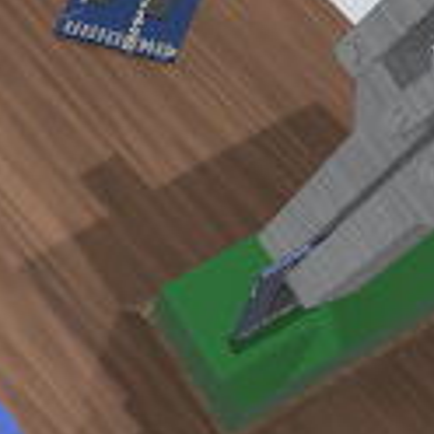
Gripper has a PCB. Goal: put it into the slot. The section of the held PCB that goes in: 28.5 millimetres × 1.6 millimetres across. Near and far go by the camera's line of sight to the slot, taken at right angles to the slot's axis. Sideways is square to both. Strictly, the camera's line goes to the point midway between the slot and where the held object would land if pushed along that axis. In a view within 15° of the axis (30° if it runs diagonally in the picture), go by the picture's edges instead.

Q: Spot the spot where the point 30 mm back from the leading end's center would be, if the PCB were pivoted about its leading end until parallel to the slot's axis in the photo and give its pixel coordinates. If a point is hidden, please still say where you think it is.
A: (316, 253)
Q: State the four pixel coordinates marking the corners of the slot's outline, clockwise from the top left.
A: (225, 340), (349, 267), (360, 282), (235, 355)
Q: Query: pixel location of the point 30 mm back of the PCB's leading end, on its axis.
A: (316, 254)
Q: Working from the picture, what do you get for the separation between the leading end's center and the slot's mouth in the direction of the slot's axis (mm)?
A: 7 mm
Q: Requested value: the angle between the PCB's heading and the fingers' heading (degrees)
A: 34°
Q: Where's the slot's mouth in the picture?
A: (293, 311)
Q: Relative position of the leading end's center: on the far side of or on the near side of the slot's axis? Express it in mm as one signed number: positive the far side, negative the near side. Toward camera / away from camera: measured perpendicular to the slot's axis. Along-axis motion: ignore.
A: -1
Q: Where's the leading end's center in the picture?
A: (295, 302)
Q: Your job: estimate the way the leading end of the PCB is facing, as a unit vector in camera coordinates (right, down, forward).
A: [-0.15, 0.38, 0.91]
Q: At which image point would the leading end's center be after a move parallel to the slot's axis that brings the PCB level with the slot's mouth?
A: (290, 313)
